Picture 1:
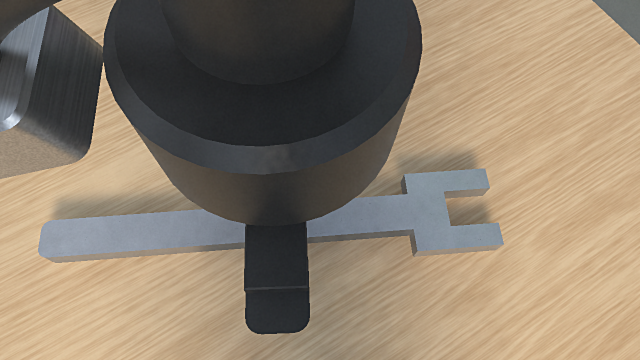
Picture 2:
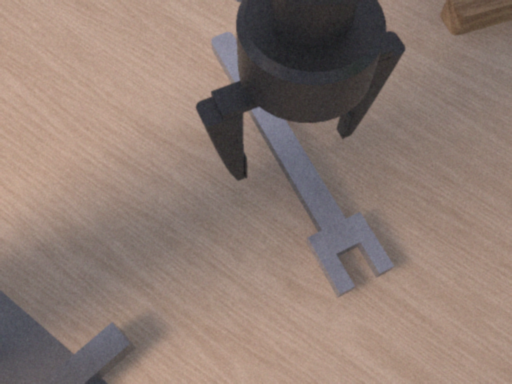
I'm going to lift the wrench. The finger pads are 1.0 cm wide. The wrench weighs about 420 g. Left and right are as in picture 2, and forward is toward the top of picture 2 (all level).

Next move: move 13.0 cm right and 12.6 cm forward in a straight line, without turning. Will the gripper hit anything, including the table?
Yes
